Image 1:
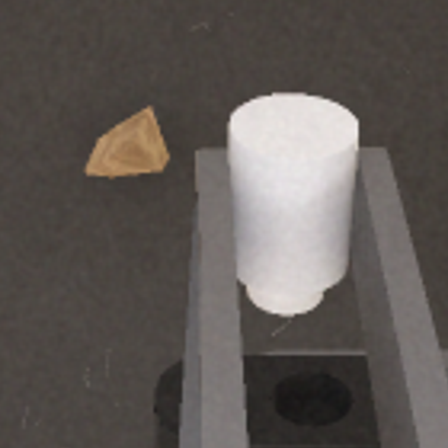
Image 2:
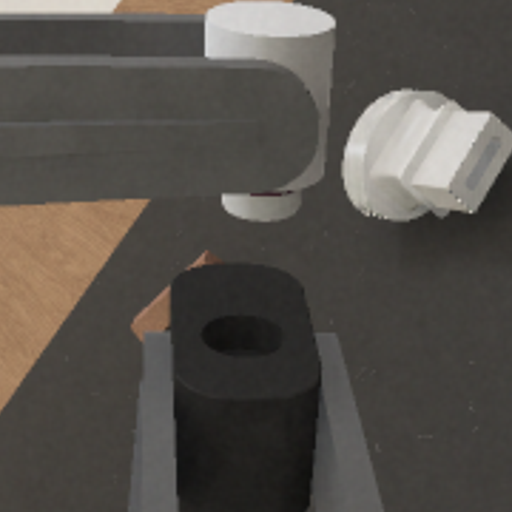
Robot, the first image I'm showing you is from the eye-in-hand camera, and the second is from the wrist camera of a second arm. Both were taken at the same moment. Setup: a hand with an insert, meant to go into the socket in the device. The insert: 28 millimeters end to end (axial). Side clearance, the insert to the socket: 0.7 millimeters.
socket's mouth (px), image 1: (312, 398)
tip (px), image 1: (285, 292)
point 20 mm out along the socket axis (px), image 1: (319, 295)
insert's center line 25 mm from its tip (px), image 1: (293, 145)
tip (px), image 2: (260, 205)
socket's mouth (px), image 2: (243, 335)
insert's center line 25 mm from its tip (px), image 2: (269, 39)
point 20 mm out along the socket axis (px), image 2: (248, 212)
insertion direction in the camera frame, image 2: [0.00, 0.85, 0.52]
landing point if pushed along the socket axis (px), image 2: (254, 319)
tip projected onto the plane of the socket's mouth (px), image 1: (280, 389)
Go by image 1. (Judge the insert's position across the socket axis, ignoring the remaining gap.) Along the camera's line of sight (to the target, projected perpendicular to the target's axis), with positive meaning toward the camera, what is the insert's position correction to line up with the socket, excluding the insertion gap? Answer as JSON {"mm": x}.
{"mm": 1.7}
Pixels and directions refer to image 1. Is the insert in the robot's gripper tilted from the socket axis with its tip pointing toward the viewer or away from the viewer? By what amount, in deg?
toward, 1°
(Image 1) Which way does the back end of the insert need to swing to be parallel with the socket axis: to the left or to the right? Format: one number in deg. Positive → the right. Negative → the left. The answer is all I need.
0
